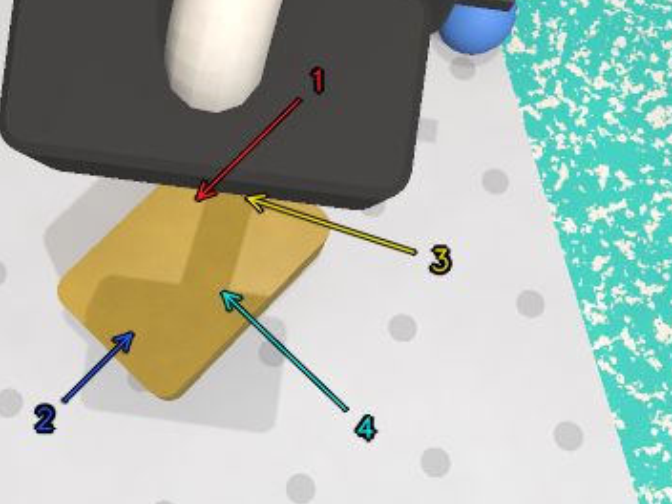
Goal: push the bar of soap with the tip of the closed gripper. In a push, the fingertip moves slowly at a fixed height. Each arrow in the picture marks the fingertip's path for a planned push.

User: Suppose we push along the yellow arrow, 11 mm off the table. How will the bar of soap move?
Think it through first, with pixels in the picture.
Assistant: The push goes from (414, 252) to (248, 198).
In the picture, it goes mostly left.
The center of mass is at (196, 266).
The push's line passes above the center of mass.
Pushing left, above the center of mass, turns it counterclockwise.
Answer: It slides, and turns counterclockwise by about 30° (seen from above).
